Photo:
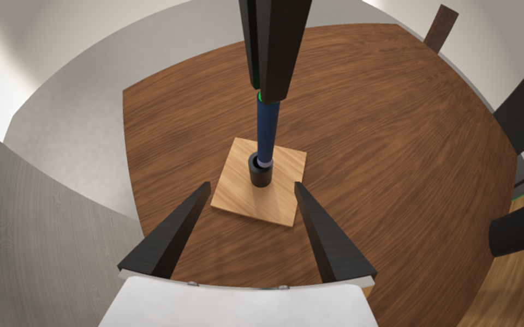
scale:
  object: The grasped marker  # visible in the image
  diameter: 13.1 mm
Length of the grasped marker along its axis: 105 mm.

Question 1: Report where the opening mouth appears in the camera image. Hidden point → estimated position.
(260, 161)

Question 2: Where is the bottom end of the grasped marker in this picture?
(264, 161)

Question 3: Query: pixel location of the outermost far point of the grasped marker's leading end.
(264, 155)

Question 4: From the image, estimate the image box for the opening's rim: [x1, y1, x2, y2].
[253, 155, 268, 168]

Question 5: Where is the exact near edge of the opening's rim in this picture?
(260, 168)

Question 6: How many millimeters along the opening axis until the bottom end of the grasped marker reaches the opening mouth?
4.9 mm

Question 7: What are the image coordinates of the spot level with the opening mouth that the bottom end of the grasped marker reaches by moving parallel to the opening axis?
(264, 163)

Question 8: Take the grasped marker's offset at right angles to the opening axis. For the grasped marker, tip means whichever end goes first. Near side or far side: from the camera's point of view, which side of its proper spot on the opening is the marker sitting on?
Near side

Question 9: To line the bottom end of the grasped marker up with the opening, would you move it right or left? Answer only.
Left

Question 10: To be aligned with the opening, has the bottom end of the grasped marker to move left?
Yes

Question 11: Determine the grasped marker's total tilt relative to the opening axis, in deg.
3°
